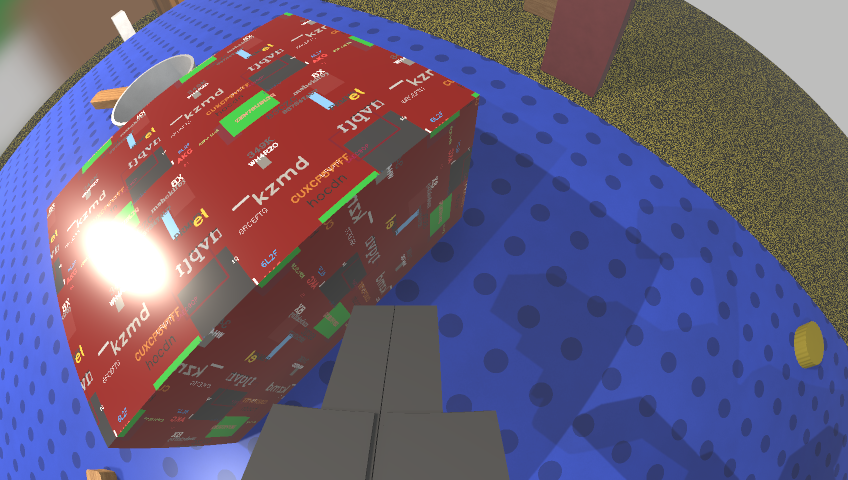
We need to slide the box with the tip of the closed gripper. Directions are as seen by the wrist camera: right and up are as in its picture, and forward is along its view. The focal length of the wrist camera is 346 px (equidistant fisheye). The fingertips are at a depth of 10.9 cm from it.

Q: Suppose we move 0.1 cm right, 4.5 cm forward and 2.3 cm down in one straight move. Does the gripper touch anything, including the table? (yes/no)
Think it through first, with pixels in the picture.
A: Path of the gripper's tip: [396, 330] to [406, 353]
Height above the table: 8.1 cm to 3.1 cm
Nothing is in the way.
Answer: no

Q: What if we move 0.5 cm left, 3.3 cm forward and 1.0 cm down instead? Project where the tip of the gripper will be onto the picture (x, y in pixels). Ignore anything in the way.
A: [390, 333]

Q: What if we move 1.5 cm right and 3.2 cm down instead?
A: [441, 417]

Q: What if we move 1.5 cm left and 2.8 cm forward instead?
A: [366, 312]

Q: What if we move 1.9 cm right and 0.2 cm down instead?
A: [454, 335]

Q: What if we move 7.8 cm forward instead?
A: [407, 293]

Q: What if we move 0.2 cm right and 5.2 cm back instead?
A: [386, 403]
